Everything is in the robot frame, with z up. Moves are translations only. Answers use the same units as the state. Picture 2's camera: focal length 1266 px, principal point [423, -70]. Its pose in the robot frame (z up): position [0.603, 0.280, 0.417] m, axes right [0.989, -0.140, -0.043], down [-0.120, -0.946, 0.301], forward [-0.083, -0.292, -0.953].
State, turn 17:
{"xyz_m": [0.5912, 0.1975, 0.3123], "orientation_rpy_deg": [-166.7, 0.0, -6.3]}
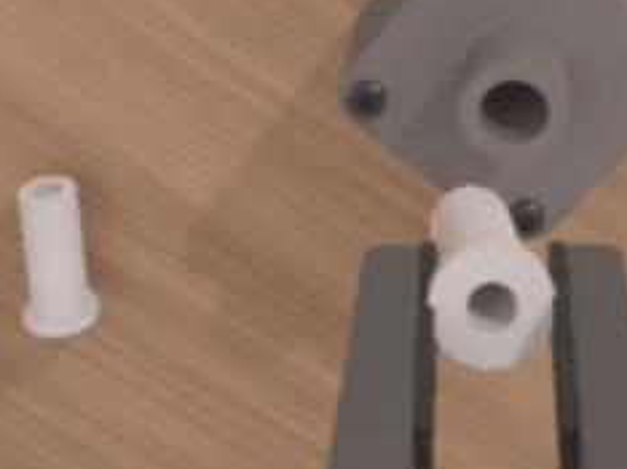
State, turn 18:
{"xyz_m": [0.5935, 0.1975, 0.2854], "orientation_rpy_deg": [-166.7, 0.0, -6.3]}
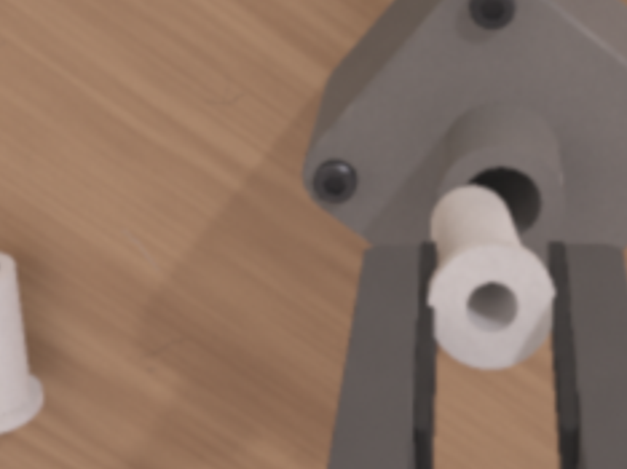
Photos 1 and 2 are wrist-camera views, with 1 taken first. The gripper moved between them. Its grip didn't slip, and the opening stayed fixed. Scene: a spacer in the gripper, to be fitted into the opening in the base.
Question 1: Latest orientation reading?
[-166.7, 0.0, -6.3]
